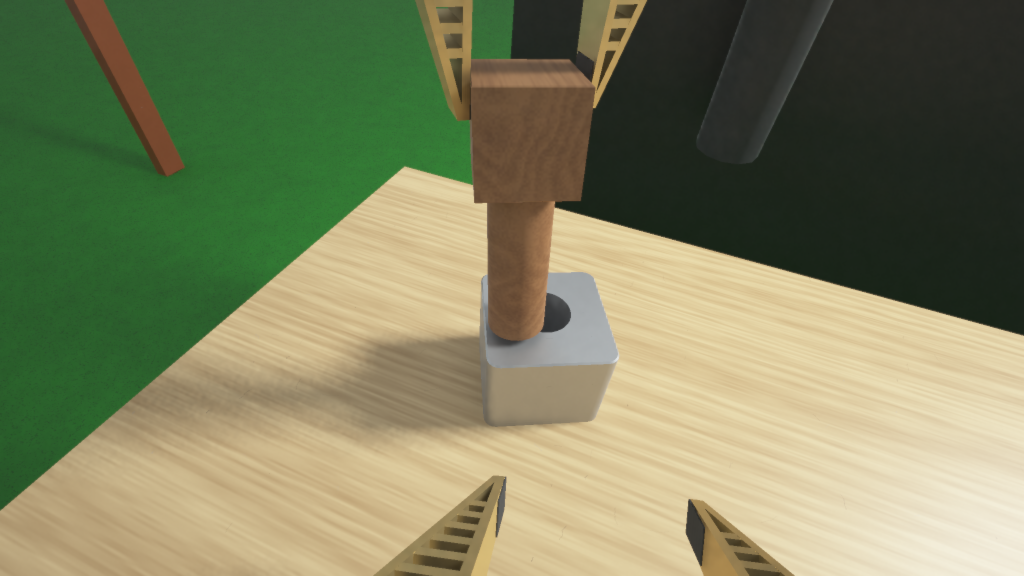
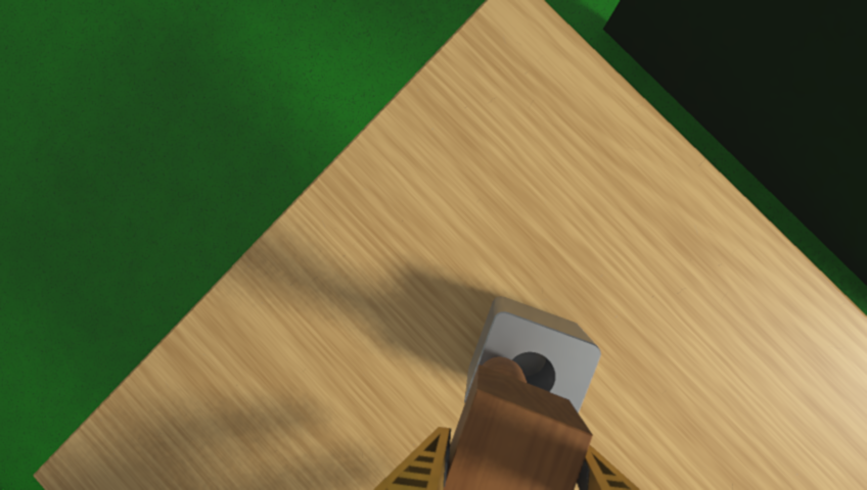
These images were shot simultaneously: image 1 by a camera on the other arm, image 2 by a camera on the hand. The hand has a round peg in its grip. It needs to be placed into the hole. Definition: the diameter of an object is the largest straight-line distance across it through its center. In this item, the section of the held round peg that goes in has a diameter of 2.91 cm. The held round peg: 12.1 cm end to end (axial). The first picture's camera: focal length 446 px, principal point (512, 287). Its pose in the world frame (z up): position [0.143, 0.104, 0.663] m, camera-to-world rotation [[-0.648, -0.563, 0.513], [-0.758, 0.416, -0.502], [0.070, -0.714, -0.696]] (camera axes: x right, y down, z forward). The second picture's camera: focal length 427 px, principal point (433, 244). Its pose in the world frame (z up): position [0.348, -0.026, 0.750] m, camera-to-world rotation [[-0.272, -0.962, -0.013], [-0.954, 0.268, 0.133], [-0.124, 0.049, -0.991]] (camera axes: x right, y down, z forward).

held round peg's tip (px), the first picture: (515, 321)
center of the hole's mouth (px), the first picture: (543, 311)
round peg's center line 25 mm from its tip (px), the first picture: (517, 283)
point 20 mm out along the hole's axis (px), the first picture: (548, 285)
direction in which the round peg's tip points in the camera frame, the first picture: [-0.03, 0.79, 0.62]
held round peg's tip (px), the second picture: (500, 380)
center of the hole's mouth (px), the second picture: (530, 375)
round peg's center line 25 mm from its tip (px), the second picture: (502, 391)
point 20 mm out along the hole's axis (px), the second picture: (534, 388)
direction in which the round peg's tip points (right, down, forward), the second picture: [0.12, 0.07, 0.99]
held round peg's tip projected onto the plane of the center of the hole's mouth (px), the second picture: (500, 379)
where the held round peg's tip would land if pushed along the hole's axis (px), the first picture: (515, 324)

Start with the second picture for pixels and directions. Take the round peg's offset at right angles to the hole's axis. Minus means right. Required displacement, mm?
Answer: -19 mm

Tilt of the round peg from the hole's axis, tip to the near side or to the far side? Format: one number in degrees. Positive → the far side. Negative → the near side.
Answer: 6.5

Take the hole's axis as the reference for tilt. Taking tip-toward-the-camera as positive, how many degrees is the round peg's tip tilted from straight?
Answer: -6.5 degrees

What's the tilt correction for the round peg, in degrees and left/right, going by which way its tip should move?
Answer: 1.5° right
